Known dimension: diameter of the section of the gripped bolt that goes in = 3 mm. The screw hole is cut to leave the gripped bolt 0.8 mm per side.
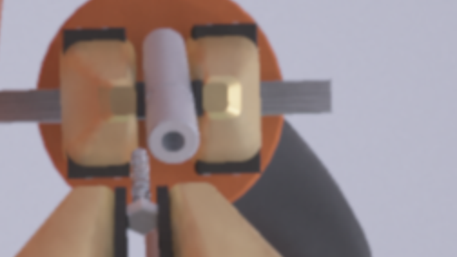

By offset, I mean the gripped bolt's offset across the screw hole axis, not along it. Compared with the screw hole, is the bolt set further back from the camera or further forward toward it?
Further forward
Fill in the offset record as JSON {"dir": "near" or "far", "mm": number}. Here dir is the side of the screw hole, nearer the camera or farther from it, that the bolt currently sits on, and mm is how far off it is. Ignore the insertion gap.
{"dir": "near", "mm": 2.9}
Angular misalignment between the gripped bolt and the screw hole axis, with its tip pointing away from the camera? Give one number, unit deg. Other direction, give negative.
2
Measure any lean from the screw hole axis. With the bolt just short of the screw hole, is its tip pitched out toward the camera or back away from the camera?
Back away from the camera
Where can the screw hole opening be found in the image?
(173, 141)
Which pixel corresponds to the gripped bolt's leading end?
(138, 155)
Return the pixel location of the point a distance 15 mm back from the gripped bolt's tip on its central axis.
(141, 198)
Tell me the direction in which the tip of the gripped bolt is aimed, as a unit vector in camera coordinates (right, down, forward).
[0.00, -0.45, 0.89]
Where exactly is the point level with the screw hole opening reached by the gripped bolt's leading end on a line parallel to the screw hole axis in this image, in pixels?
(138, 130)
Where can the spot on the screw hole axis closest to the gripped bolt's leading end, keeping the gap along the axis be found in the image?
(175, 167)
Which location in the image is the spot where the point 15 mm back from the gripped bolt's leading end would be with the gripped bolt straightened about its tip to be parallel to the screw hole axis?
(140, 201)
